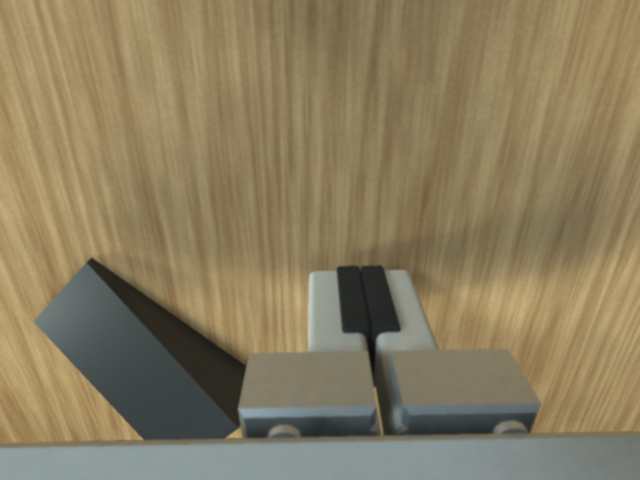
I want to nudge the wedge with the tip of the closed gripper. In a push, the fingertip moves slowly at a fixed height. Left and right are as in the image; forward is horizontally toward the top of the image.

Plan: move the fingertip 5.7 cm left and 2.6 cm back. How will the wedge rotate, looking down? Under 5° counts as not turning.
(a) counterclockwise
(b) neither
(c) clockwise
b
